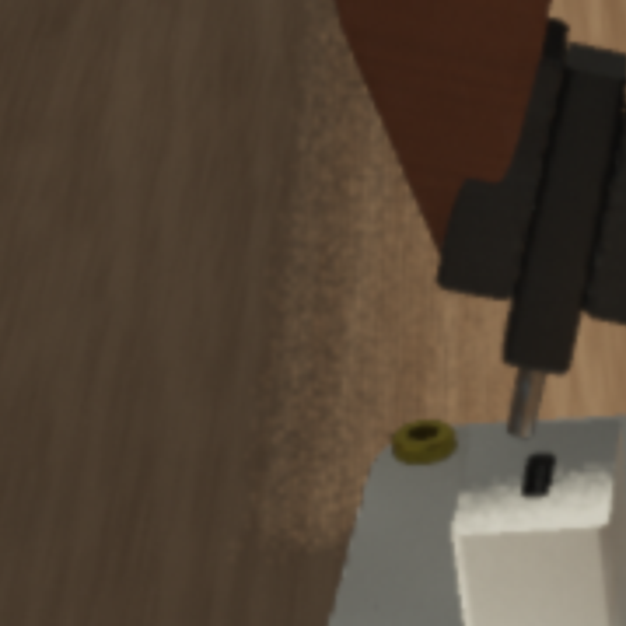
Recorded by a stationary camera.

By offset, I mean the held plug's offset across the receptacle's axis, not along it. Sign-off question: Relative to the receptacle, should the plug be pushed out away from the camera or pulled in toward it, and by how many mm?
In toward the camera, 3.7 mm

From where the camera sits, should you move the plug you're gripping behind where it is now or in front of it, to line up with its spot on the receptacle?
In front

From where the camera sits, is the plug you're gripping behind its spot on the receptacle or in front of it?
Behind

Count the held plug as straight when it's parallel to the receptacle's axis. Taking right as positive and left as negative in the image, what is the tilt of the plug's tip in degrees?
-18°

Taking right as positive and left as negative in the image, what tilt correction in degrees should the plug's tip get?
18°

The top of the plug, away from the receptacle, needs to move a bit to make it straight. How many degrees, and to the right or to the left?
18° to the left

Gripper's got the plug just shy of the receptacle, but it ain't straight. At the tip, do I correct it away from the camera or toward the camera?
Away

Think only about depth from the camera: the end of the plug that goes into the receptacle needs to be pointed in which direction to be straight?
Away from the camera

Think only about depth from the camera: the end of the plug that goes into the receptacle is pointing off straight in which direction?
Toward the camera

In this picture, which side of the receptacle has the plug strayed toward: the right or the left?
It has strayed toward the left.
